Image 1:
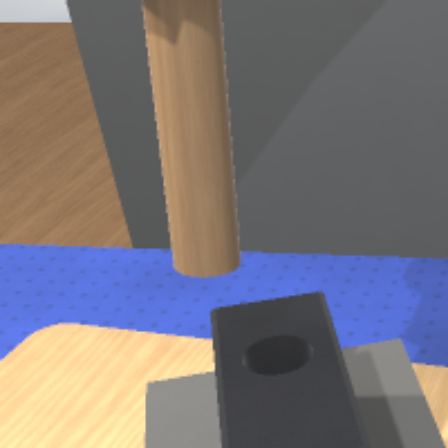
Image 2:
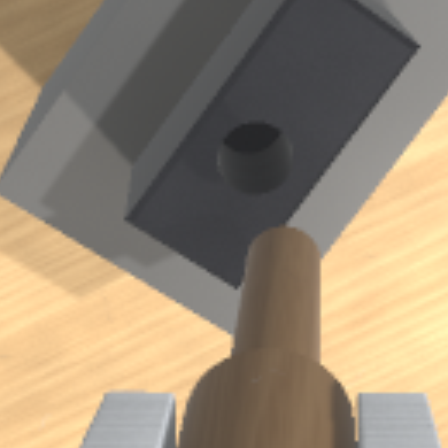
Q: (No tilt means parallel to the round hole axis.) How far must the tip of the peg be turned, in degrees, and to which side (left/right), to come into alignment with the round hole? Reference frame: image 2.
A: 7 degrees, left

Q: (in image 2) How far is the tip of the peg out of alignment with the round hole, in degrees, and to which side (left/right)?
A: 7 degrees, right

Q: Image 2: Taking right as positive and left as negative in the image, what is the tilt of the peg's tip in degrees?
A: 7°

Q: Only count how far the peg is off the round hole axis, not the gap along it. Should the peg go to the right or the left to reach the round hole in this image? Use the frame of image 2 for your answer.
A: The left

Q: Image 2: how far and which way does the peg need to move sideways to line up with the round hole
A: 1.7 mm left

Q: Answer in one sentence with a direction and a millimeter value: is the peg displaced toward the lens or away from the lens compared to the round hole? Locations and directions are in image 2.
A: It is displaced 13.2 mm away from the lens.

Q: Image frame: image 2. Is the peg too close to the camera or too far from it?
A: Too far
